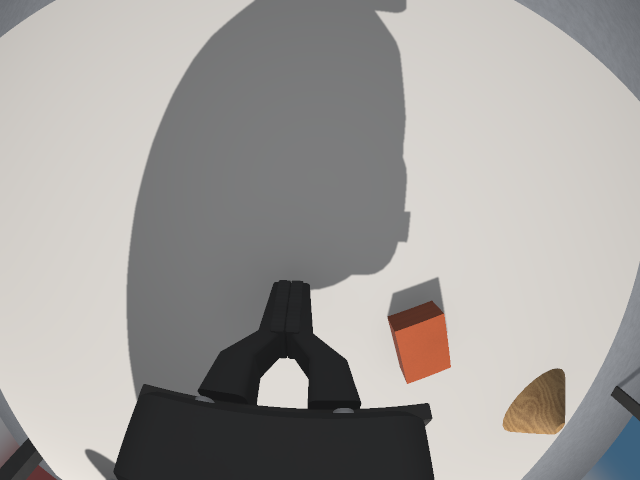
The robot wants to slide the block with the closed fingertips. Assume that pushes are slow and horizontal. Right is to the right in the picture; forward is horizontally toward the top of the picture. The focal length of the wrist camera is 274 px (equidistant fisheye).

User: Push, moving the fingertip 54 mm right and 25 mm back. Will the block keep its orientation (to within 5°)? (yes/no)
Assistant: no

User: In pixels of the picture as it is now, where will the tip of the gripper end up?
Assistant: (413, 342)
